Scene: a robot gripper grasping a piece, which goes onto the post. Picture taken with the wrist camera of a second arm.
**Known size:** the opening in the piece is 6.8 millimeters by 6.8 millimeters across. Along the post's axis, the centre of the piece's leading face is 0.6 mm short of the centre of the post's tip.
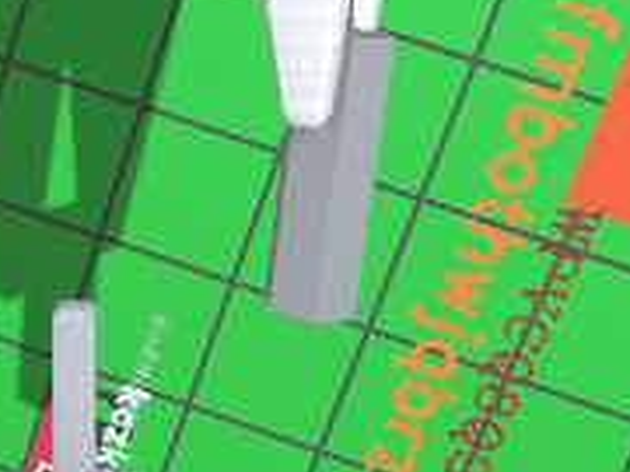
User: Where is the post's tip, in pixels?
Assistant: (74, 304)
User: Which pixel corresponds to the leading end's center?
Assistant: (307, 307)
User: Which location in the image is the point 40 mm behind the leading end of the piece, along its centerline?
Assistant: (345, 35)
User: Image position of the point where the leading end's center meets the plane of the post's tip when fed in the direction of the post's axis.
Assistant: (307, 312)
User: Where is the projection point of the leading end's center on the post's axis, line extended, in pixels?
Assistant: (74, 300)
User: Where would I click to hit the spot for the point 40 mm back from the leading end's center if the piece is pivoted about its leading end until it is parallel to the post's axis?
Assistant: (321, 33)
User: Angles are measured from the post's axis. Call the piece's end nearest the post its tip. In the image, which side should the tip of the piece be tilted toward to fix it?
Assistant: Right
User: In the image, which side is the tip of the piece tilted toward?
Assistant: Left
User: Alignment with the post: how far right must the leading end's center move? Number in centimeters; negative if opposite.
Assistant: -3.40
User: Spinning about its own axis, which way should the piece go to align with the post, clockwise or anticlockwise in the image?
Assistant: It should go anticlockwise.
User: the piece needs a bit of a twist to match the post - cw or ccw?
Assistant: ccw
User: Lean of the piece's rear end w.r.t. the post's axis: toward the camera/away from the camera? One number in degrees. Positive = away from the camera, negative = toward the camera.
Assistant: 0
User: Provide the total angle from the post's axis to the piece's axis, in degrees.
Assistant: 5°
